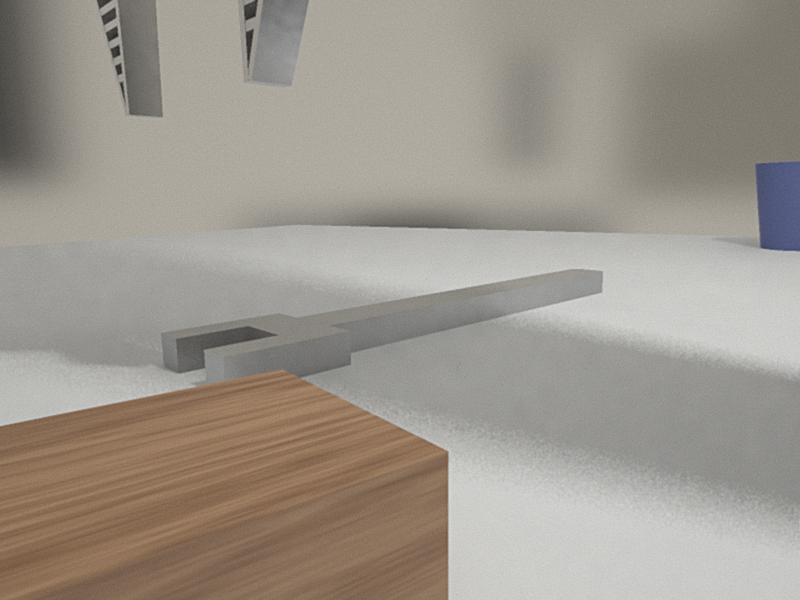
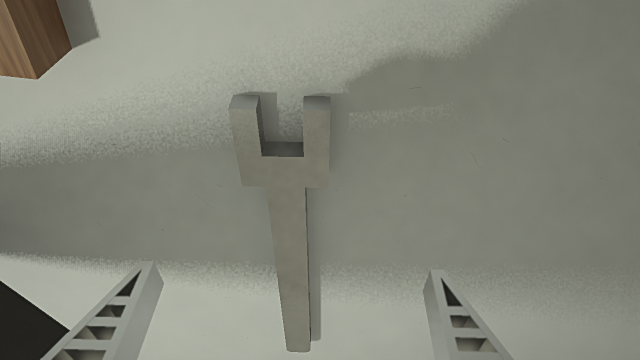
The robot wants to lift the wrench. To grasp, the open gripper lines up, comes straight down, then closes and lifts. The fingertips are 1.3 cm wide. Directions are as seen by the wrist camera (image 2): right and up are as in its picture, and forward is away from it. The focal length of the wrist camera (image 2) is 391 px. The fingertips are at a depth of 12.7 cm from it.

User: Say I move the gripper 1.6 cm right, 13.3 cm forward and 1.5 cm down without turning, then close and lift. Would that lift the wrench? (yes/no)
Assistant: yes

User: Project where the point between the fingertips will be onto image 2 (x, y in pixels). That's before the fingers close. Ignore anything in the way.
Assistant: [331, 249]

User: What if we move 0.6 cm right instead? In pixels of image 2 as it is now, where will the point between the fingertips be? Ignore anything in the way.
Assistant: [311, 276]

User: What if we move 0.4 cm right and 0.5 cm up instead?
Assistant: [305, 262]
